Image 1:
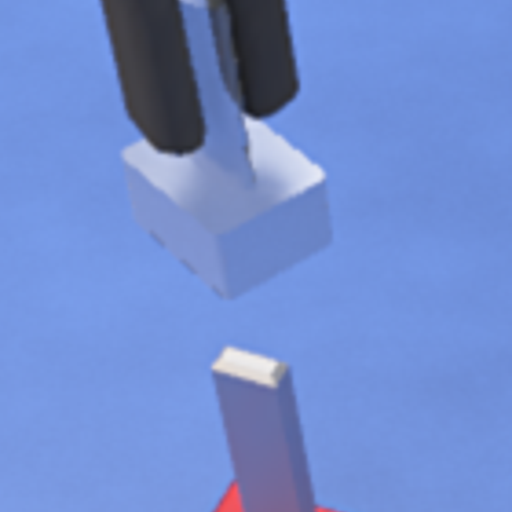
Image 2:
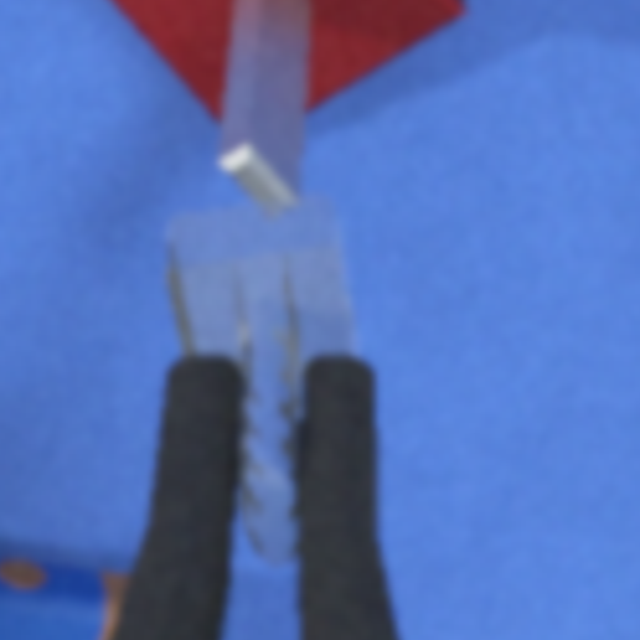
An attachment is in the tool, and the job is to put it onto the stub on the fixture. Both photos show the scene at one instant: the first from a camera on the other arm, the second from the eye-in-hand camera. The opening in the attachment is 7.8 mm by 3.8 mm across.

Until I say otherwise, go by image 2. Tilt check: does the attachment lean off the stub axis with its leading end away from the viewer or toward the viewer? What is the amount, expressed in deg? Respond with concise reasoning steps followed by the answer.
Leading end at [267, 294]
20 mm back along its center line: [269, 443]
If it were straight, that would be at [256, 459]
The difference has a component of 16.1 px toward the viewer
At about 11.22 px/mm, that's 16.1 / 11.22 = 1.4 mm
Its tail end leans asin(1.4 / 20) = 4° that way, so its leading end points away from the viewer
=> 4° away
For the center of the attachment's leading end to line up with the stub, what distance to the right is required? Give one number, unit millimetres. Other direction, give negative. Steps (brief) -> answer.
Leading end at [267, 294], stub at [259, 189]
Gap along the axis ≈ 16.8 mm
Pushed straight on, it lands at [275, 179]
Its miss has a component of 15.4 px to the right
Scale that way ≈ 12.01 px/mm
Offset = 15.4 / 12.01 = 1.3 mm
=> -1.3
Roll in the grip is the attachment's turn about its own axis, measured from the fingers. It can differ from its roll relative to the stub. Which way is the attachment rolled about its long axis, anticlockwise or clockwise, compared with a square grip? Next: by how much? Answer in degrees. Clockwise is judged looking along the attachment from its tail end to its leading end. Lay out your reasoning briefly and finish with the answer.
Across its leading end, its midline runs from [187, 306] to [347, 283]
Square in the fingers, that would run from [185, 296] to [348, 292]
So it's rolled about 8° anticlockwise
=> 8° anticlockwise
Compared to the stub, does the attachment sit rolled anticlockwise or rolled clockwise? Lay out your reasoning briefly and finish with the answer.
Across its leading end, its midline runs from [187, 306] to [347, 283]
Matched to the stub, that would run from [203, 336] to [333, 252]
So it's rolled about 28° clockwise
=> clockwise
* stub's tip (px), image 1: [248, 360]
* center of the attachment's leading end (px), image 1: [233, 231]
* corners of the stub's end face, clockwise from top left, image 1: [227, 347], [277, 362], [270, 373], [220, 359]
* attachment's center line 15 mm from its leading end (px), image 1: [212, 107]
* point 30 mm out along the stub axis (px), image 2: [241, 409]
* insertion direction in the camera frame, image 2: [0.00, -0.57, 0.82]
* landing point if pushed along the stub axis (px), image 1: [256, 349]
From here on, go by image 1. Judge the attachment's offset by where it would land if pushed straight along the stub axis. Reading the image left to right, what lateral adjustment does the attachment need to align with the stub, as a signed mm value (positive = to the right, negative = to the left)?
-1.0 mm
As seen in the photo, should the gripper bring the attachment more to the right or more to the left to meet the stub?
It should bring it more to the left.
